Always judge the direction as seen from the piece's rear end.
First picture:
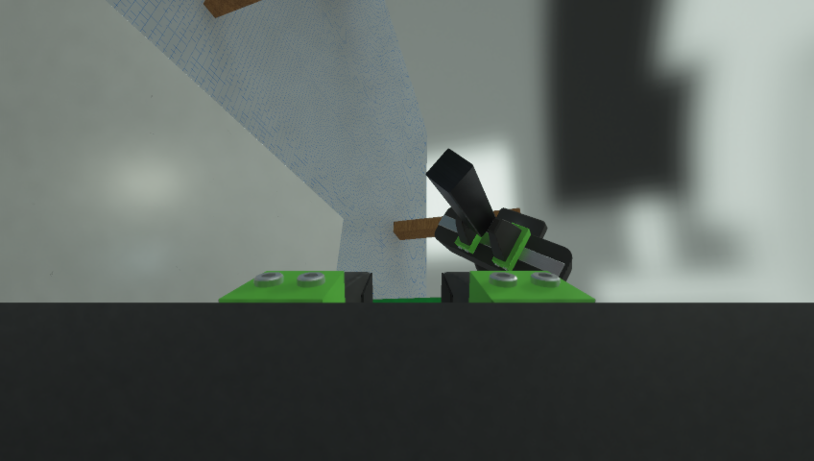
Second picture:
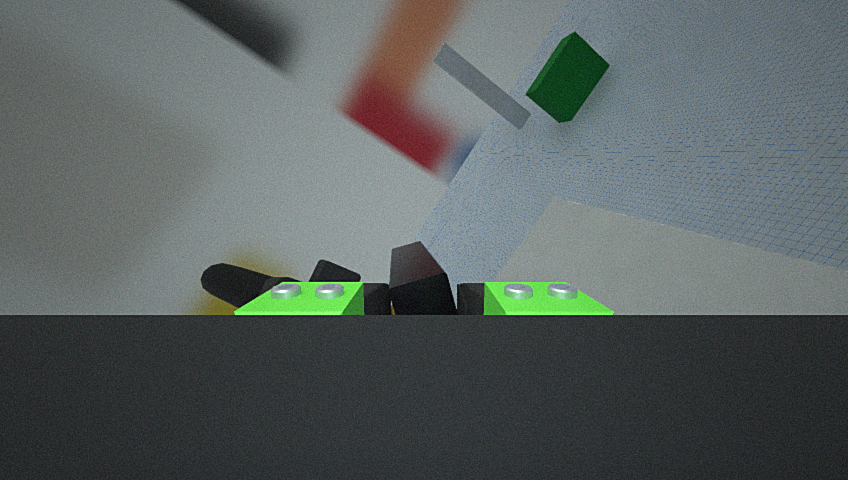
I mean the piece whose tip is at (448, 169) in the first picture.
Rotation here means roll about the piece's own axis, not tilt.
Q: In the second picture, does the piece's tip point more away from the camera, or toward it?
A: Away
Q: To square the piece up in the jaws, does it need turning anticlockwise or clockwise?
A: Clockwise
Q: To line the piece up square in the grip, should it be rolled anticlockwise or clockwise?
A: Clockwise
